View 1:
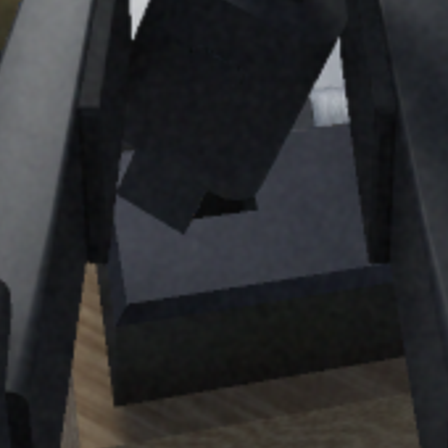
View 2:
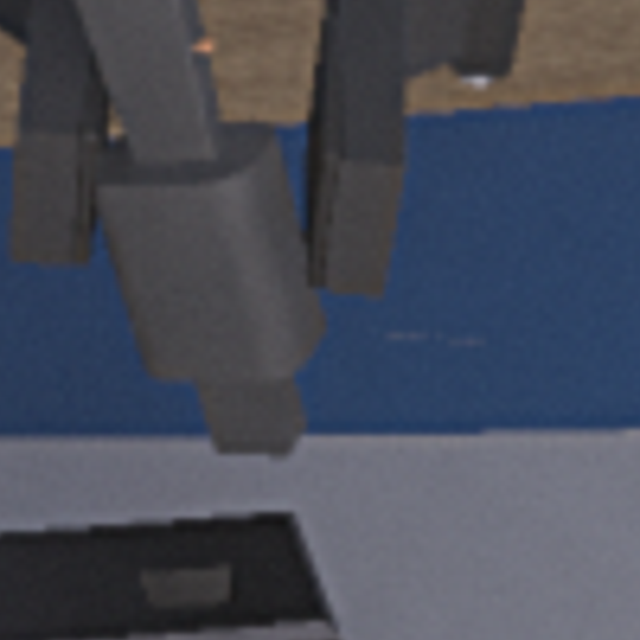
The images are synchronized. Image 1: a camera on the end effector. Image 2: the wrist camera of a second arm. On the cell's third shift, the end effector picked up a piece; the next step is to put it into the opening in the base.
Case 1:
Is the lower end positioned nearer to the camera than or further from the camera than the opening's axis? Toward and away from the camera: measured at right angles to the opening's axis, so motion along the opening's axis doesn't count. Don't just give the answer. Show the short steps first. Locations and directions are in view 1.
View 1: lower end at x=158, y=198, opening at x=215, y=193
View 2: lower end at x=262, y=441, opening at x=190, y=587
Let g be the gap along the axis, d the offset away from view 1's camera, and s the offset to the right in view 1
s ≈ -6.9 mm
In view 1 it looks -1.0 mm out along the axis: 0.61 g + 0.79 d + 0.03 s = -1.0
In view 2 it looks 16.4 mm out along the axis: 0.8 g - 0.6 d + 0.03 s = 16.4
Solving: g = 12.7 mm, d = -10.8 mm
Answer: Nearer
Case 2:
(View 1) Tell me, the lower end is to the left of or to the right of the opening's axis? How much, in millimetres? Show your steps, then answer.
Lower end at x=158, y=198, opening at x=215, y=193
Gap along the axis ≈ 12.6 mm
Pushed straight in, it lands at x=155, y=266
Its miss has a component of 54.8 px to the left
Scale that way ≈ 7.98 px/mm
Offset = 54.8 / 7.98 = 6.9 mm
Answer: Left, 6.9 mm
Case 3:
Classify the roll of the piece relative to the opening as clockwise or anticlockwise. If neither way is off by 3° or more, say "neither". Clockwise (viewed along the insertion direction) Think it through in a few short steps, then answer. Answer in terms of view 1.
Across its lower end, its midline runs from x=126, y=179 to x=191, y=217
Matched to the opening, that would run from x=123, y=196 to x=193, y=199
So it's rolled about 34° clockwise
Answer: Clockwise
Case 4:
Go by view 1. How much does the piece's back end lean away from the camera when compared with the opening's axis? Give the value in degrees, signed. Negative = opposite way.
+1
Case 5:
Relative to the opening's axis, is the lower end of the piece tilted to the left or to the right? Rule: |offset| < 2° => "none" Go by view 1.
Left
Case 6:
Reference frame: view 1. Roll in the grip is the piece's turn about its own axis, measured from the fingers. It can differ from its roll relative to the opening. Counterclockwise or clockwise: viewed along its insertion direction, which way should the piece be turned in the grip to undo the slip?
It should be turned counterclockwise in the grip.
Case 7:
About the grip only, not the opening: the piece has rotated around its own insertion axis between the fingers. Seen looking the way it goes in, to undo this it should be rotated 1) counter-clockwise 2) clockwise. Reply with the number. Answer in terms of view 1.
1
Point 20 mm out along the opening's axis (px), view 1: x=223, y=84
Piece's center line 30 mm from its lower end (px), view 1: x=243, y=16
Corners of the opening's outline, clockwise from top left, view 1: x=173, y=178, x=247, y=168, x=258, y=210, x=181, y=221
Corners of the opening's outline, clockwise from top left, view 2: x=141, y=574, x=230, y=566, x=241, y=601, x=150, y=608
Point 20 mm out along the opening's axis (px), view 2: x=195, y=434
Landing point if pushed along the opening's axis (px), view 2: x=257, y=534
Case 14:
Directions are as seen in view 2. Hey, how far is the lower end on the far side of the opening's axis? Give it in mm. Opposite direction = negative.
+10.6
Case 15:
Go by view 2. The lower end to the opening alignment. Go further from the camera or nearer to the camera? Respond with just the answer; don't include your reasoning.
Nearer
